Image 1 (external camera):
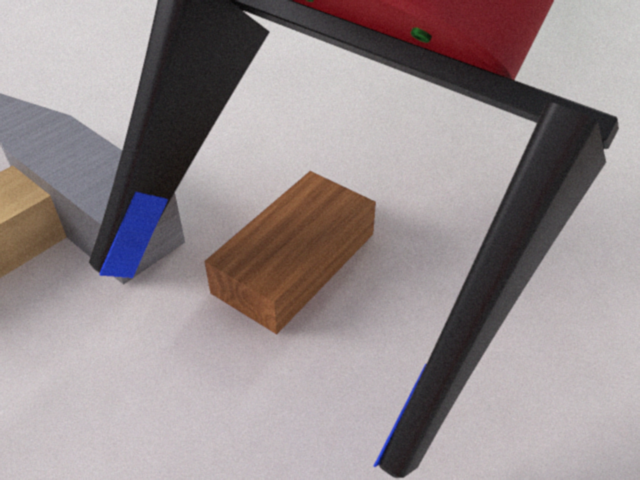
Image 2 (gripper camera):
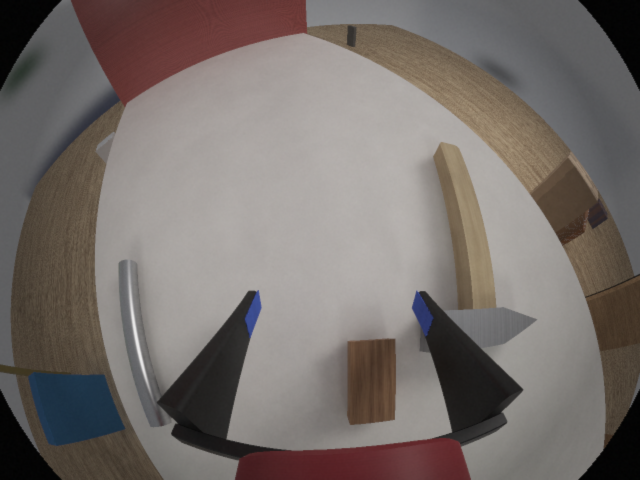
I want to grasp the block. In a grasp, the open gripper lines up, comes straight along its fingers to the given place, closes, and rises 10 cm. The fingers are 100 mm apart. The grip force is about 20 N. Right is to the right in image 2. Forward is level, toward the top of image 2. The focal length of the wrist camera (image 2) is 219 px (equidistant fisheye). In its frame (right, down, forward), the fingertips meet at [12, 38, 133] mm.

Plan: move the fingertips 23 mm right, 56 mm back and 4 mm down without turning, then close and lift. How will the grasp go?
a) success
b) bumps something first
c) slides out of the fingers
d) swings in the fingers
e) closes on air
a

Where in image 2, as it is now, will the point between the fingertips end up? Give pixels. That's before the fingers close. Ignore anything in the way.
[375, 385]

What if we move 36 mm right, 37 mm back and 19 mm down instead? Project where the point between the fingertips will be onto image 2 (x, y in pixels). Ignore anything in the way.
[388, 354]
